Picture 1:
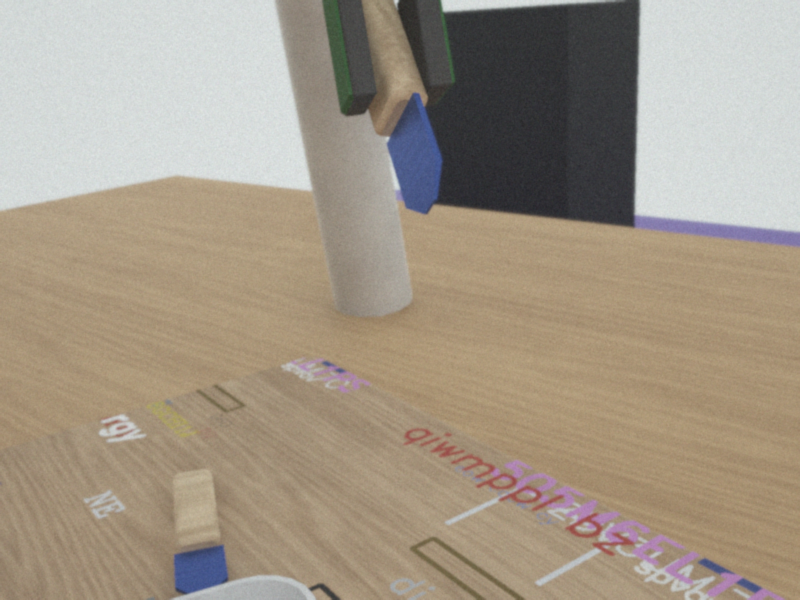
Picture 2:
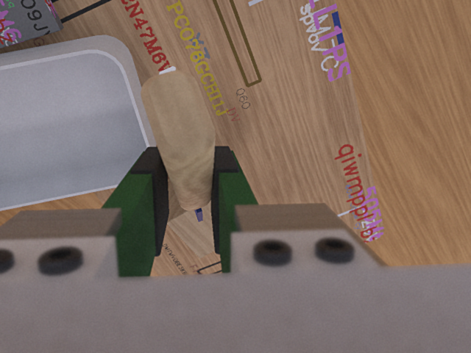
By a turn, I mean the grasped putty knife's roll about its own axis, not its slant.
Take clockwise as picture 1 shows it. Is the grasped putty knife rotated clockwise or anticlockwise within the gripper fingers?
Clockwise

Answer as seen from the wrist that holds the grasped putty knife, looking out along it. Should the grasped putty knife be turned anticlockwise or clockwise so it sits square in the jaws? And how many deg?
Clockwise, 18 degrees

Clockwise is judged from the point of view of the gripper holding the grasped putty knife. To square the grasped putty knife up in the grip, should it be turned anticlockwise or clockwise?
Clockwise

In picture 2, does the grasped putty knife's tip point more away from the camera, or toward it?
Away
